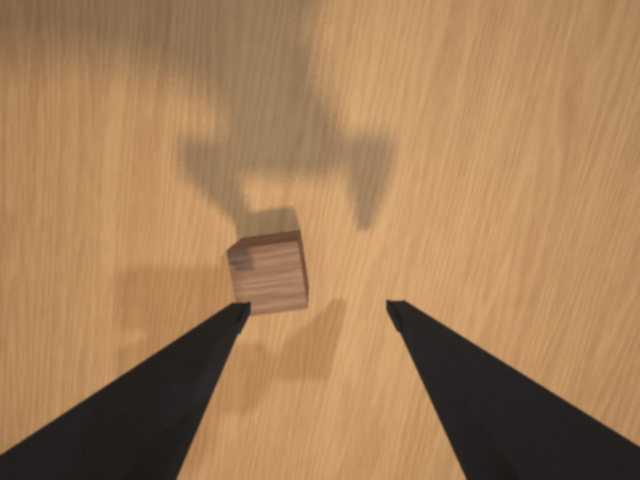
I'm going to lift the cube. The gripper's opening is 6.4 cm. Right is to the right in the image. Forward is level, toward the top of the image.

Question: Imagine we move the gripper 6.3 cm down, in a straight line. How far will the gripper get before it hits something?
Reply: About 3.1 cm
